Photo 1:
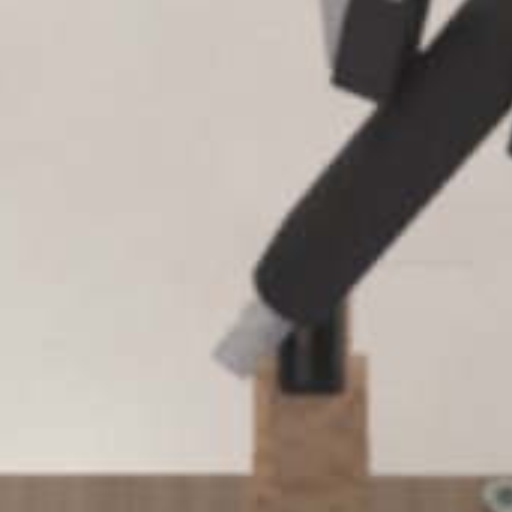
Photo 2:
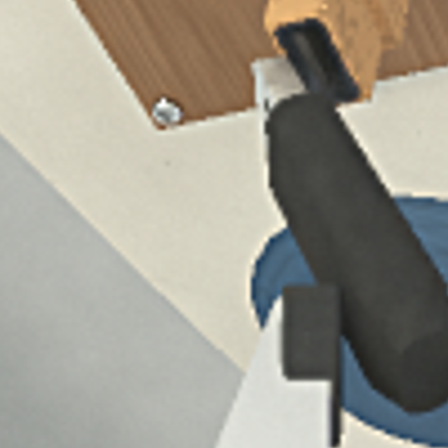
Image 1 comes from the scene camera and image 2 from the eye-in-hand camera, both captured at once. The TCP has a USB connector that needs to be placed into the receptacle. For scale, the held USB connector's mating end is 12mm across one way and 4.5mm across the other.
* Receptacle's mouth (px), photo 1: (311, 343)
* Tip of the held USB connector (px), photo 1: (247, 335)
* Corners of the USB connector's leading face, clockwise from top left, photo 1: (250, 288), (284, 313), (244, 384), (208, 358)
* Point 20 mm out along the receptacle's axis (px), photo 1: (312, 210)
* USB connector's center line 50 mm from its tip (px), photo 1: (506, 32)
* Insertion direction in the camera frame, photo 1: [-0.05, 0.62, 0.78]
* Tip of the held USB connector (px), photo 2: (272, 96)
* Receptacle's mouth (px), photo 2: (317, 63)
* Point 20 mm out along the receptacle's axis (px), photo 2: (292, 174)
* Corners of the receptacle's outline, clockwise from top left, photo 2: (279, 31), (316, 22), (355, 95), (318, 103)
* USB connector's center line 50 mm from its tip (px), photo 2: (418, 354)
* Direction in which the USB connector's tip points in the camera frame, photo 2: [-0.34, -0.51, 0.79]
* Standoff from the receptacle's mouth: 3 mm
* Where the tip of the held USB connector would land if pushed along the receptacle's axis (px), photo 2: (276, 82)
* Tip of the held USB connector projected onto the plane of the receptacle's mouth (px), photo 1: (247, 353)
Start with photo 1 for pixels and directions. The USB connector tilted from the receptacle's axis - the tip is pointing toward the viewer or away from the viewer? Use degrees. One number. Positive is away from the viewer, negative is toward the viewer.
3
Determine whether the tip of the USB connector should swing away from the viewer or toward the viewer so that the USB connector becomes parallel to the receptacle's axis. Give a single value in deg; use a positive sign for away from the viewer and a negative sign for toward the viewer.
-3
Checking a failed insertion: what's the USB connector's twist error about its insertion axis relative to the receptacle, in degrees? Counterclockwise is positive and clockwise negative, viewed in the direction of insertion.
-22°
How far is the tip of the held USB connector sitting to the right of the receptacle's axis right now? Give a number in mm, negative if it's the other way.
-7
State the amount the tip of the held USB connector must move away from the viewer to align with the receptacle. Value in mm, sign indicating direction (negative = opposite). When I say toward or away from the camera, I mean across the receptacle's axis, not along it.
1
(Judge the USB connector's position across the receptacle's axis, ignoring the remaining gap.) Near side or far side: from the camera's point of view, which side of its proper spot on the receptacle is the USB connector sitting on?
Near side
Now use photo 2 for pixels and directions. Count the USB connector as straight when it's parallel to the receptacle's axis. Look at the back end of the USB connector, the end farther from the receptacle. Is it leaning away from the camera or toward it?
Toward it
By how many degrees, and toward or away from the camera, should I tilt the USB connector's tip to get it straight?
16 degrees, toward the camera.
